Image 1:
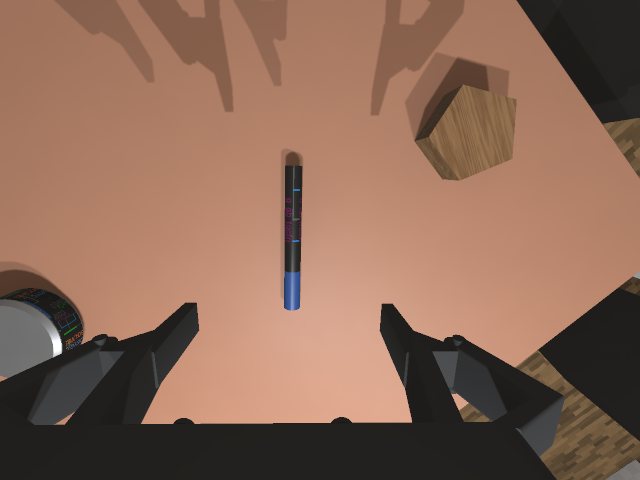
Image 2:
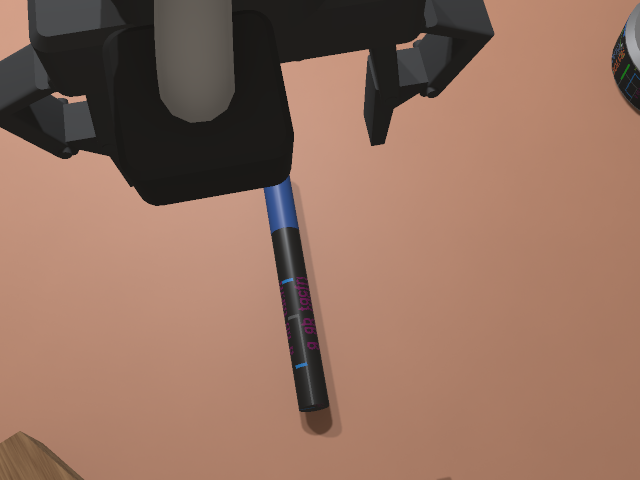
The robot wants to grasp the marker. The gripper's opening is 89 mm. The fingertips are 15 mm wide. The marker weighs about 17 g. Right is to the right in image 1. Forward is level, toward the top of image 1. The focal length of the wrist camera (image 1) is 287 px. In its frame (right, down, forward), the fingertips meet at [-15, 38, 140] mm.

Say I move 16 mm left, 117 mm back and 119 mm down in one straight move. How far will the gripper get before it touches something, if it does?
All the way
